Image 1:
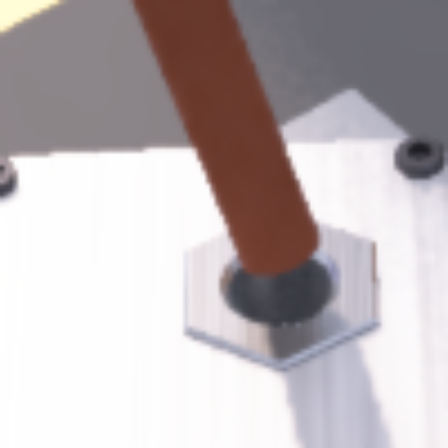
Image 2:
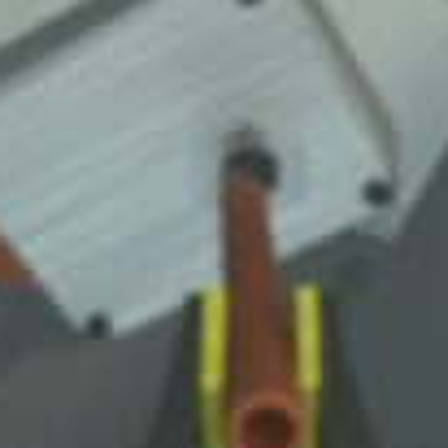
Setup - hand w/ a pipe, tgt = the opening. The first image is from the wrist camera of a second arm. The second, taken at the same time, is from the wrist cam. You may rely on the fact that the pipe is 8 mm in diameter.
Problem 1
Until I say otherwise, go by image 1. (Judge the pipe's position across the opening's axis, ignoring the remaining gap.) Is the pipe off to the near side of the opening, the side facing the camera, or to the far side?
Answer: near
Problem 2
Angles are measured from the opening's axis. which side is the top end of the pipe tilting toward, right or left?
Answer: left
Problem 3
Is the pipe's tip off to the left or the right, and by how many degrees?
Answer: The right, 14.3°
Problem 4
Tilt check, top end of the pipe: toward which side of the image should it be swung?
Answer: Right
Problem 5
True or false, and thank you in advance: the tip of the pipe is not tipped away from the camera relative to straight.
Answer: True
